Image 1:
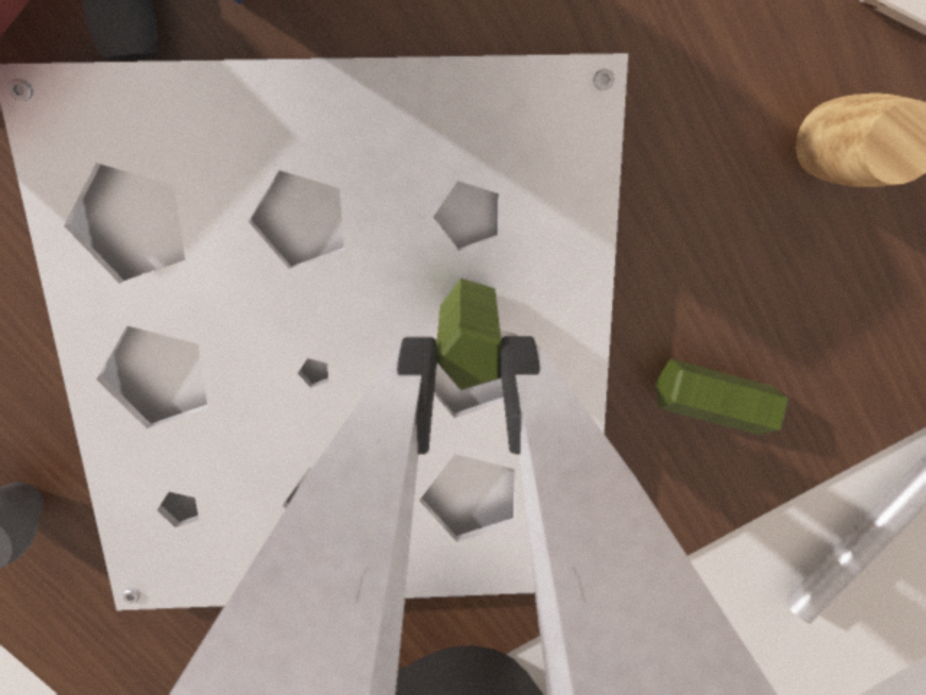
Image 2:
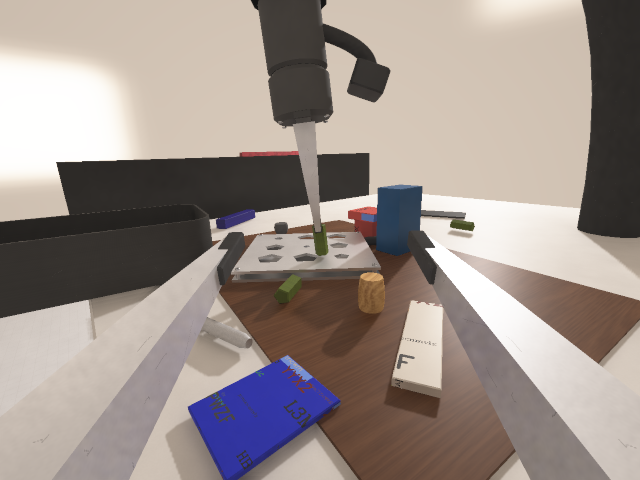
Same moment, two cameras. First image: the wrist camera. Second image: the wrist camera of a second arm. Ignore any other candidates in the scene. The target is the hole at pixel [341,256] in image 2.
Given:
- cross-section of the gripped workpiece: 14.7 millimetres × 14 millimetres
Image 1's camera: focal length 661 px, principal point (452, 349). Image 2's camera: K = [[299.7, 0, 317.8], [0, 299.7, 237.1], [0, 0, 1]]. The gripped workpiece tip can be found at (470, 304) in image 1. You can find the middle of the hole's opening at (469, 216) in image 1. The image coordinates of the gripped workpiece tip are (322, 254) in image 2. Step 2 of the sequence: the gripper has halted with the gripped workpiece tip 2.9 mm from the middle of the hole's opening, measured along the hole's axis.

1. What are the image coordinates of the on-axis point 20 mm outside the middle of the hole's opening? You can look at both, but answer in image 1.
(475, 229)
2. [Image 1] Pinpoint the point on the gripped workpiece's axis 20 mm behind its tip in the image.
(471, 335)
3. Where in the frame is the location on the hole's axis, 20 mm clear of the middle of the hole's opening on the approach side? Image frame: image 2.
(341, 239)
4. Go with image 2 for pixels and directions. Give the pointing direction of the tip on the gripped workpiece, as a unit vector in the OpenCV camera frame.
[0.13, 0.97, 0.21]
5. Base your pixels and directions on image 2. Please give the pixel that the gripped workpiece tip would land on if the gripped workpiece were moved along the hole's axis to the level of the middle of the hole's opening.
(322, 256)
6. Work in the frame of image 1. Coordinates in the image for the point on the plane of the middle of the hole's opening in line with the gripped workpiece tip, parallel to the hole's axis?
(469, 301)
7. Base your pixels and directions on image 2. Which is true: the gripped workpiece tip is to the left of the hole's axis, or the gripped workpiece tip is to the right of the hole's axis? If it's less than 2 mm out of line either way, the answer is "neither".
Left
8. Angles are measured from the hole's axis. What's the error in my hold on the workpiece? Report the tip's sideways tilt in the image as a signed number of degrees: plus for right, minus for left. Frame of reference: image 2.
6°
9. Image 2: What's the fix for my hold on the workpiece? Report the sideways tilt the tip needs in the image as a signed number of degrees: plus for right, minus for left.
-6°
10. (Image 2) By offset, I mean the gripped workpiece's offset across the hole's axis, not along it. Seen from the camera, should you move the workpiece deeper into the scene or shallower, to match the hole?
Deeper
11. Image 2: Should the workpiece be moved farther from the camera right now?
Yes
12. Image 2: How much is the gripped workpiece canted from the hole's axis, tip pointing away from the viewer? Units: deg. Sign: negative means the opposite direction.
-3
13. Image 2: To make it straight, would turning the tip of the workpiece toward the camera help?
No
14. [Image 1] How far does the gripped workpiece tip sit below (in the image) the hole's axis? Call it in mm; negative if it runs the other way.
21.7
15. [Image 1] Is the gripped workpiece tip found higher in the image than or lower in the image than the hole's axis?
Lower
